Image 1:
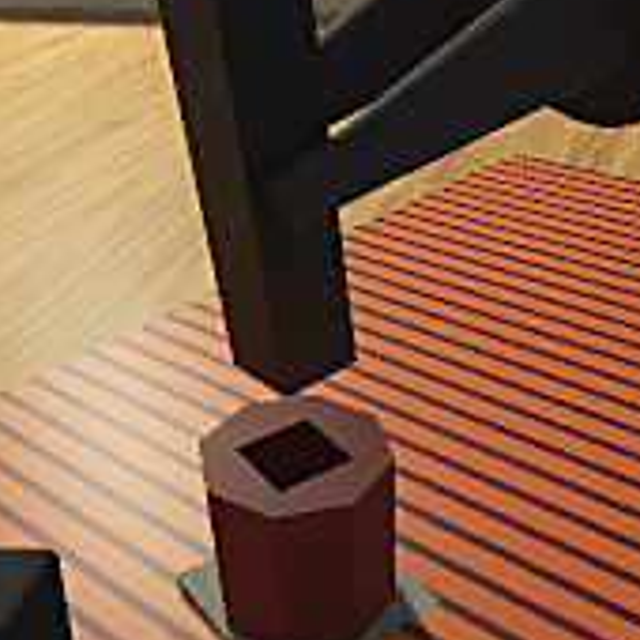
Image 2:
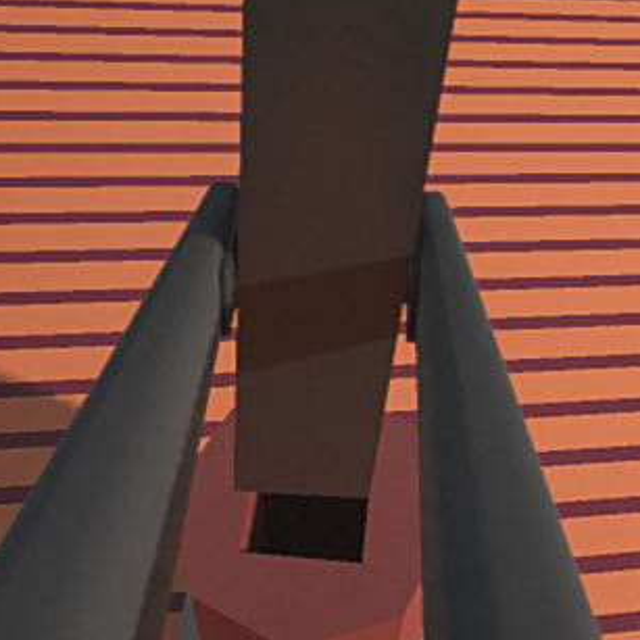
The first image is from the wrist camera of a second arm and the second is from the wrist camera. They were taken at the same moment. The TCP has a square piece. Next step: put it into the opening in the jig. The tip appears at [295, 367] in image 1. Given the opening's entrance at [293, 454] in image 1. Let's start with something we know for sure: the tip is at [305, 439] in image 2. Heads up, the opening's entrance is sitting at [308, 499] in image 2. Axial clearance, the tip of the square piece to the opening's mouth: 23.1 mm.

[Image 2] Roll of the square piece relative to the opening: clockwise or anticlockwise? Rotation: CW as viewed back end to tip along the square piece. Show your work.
Across its tip, its midline runs from [248, 436] to [362, 443]
Matched to the opening, that would run from [249, 432] to [362, 446]
So it's rolled about 4° anticlockwise
Final answer: Anticlockwise
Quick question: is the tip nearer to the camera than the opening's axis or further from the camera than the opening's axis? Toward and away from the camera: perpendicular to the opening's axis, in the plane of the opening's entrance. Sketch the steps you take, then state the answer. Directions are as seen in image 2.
Image 2: tip at [305, 439], opening at [308, 499]
Image 1: tip at [295, 367], opening at [293, 454]
Let g be the gap along the axis, d the offset away from image 2's camera, and s the offset to the right in image 2
s ≈ -0.5 mm
In image 2 it looks 8.4 mm out along the axis: 0.45 g + 0.9 d = 8.4
In image 1 it looks 18.7 mm out along the axis: 0.79 g - 0.37 d + 0.49 s = 18.7
Solving: g = 23.0 mm, d = -2.2 mm
Final answer: Nearer
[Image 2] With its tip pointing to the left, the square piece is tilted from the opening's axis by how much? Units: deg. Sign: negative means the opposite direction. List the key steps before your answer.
Tip at [305, 439]
50 mm back along its center line: [329, 201]
If it were straight, that would be at [305, 218]
The difference has a component of 23.6 px to the right
At about 8.62 px/mm, that's 23.6 / 8.62 = 2.7 mm
Its back end leans asin(2.7 / 50) = 3° that way, so its tip points to the left
Final answer: 3
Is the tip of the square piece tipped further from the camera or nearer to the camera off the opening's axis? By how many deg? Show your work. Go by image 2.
If it were straight, the square piece would be seen about 29° from end-on
It's seen about 33° from end-on
Its back end leans 33 - 29 = 4° further from the camera, so its tip points nearer to the camera
Final answer: Nearer, 4°
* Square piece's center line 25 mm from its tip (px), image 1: [278, 262]
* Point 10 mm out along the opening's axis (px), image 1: [290, 418]
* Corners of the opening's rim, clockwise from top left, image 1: [234, 448], [306, 418], [353, 459], [279, 493]
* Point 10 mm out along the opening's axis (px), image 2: [309, 469]
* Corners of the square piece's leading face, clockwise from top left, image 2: [254, 388], [363, 395], [360, 494], [242, 488]
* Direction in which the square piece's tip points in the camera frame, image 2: [-0.13, 0.75, 0.65]
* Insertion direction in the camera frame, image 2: [-0.08, 0.71, 0.70]
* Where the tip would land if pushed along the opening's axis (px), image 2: [305, 511]
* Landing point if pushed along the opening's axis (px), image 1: [302, 451]
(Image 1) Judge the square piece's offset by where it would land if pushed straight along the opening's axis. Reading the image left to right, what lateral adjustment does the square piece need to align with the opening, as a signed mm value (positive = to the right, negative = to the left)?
-2.0 mm
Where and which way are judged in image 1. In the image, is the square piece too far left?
No
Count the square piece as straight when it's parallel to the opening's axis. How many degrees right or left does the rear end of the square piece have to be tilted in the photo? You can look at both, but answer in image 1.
4° right.
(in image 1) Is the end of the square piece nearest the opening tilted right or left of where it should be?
right
